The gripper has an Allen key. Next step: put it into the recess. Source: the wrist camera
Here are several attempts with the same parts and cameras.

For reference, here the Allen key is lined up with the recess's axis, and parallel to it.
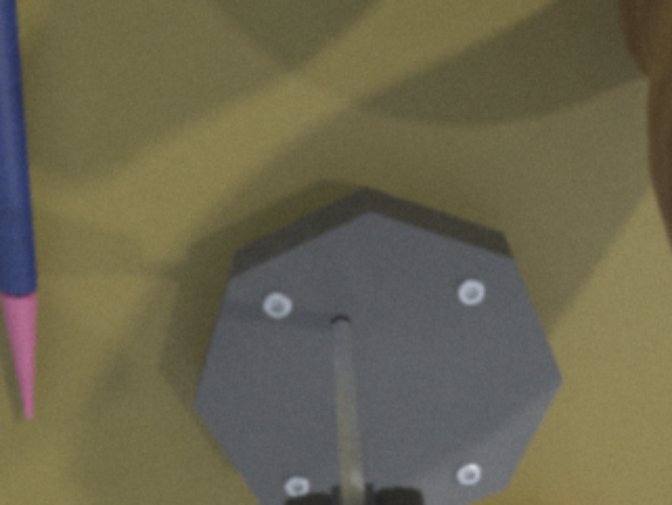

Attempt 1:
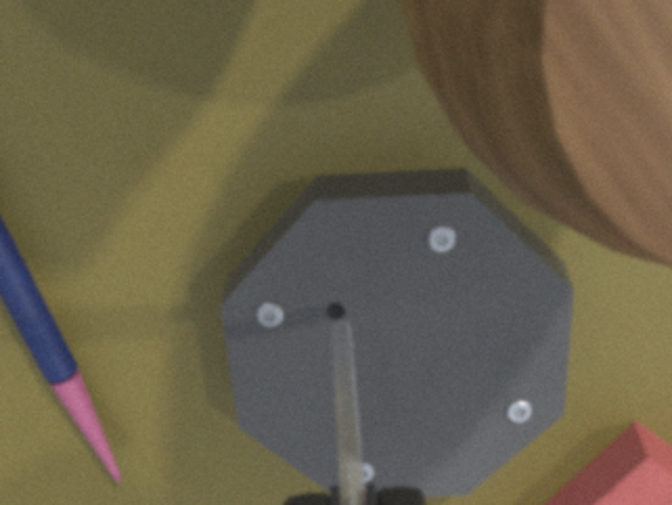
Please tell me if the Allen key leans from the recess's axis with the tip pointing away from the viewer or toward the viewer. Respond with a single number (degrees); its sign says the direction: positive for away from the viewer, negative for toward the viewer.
1
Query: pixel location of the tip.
[341, 327]
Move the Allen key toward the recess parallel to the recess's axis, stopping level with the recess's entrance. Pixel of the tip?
[341, 309]
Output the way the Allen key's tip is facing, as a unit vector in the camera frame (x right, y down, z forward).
[-0.05, -0.61, 0.79]

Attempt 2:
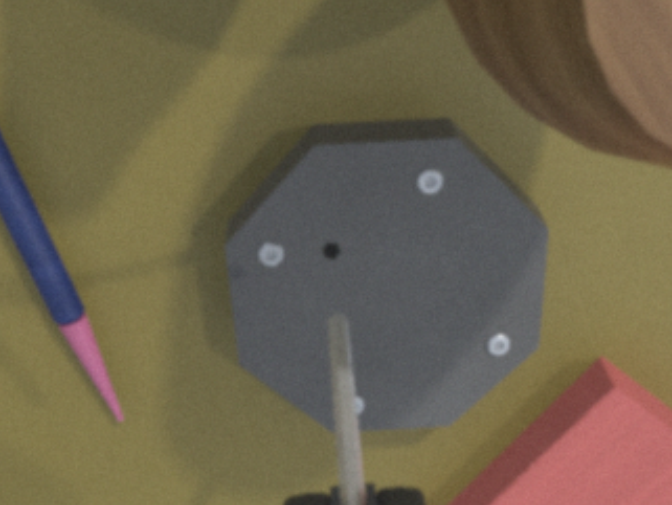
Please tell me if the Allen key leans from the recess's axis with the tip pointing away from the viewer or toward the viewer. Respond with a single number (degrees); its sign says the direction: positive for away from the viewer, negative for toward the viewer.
0
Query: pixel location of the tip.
[337, 321]
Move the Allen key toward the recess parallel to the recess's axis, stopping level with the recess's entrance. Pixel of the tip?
[332, 251]
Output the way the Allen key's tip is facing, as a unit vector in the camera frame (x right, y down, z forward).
[-0.06, -0.63, 0.78]

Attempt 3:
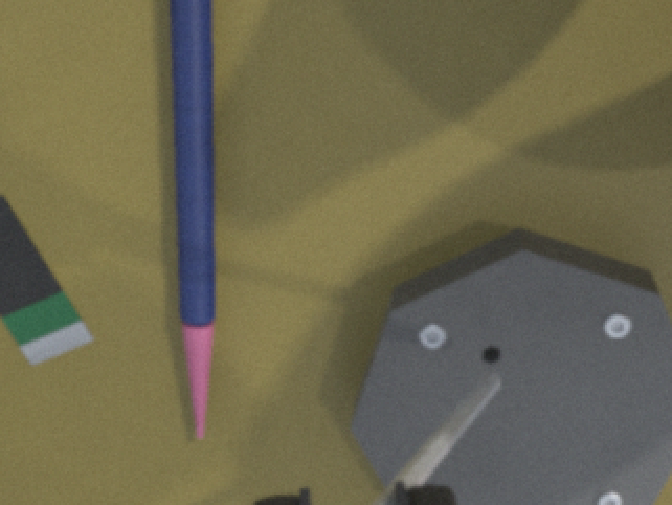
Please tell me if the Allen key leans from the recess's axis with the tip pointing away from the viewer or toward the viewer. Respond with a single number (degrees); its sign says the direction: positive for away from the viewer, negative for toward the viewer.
9
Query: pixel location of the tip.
[492, 380]
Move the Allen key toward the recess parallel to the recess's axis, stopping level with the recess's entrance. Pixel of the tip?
[490, 349]
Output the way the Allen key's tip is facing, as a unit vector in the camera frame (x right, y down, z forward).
[0.37, -0.43, 0.82]

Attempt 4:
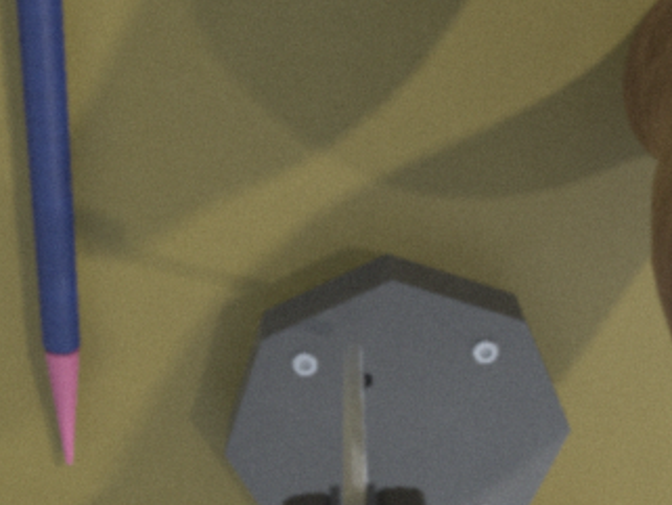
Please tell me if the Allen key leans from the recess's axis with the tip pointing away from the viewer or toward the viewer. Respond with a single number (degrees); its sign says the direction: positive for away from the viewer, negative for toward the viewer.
5
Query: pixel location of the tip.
[352, 350]
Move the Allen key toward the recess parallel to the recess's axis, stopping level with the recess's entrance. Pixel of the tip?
[350, 332]
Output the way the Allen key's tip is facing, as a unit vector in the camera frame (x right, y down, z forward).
[-0.02, -0.54, 0.84]

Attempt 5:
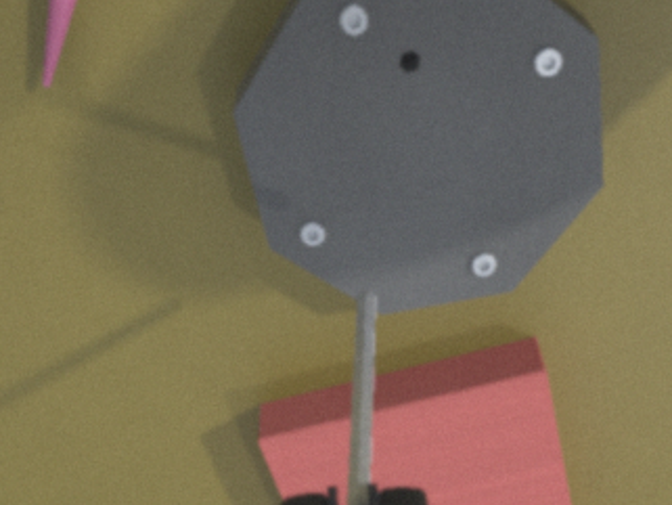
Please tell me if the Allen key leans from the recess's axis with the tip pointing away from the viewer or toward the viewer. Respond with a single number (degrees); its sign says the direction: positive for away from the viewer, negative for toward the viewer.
-1
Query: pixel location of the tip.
[366, 297]
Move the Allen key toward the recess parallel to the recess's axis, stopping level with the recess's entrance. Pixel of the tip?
[362, 232]
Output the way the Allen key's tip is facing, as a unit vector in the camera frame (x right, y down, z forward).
[0.02, -0.69, 0.72]
